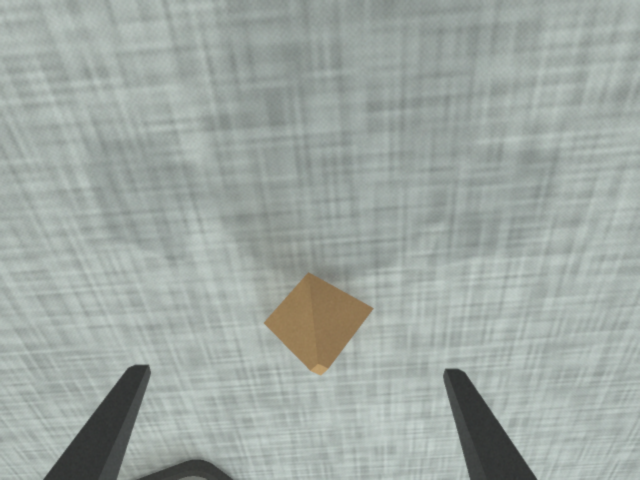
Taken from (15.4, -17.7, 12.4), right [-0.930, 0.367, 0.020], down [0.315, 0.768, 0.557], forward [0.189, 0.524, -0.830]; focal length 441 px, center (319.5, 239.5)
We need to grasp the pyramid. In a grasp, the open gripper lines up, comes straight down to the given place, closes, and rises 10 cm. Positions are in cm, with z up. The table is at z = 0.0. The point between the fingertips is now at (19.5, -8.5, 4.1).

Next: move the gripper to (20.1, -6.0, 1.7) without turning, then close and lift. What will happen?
It slips out as the fingers close.
